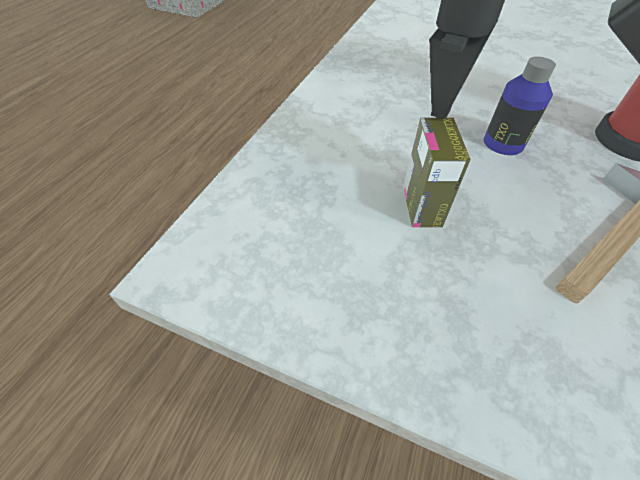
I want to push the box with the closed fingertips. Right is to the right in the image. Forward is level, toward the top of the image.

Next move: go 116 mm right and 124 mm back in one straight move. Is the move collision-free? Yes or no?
Yes
